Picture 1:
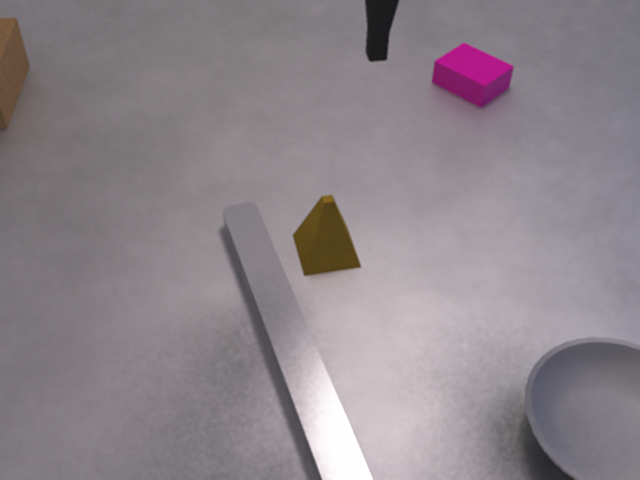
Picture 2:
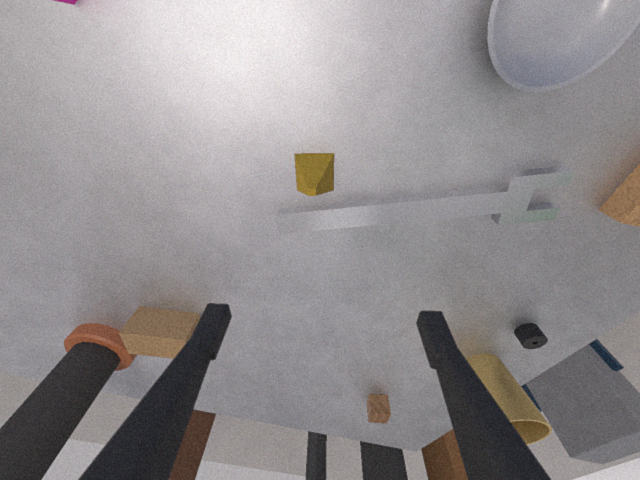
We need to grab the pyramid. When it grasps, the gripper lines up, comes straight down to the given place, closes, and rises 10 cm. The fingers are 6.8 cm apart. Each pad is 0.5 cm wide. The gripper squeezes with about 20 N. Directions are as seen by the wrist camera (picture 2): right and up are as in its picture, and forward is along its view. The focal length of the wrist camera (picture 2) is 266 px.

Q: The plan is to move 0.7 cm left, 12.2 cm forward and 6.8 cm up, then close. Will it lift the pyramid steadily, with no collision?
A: Yes.

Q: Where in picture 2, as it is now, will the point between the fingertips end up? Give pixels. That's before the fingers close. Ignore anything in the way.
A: (313, 189)

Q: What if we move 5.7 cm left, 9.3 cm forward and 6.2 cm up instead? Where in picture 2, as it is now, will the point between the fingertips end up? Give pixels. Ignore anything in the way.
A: (241, 191)

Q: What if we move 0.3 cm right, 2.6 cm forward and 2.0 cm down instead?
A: (328, 341)

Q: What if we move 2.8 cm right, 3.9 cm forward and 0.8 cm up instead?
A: (377, 277)

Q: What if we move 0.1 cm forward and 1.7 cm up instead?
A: (323, 266)
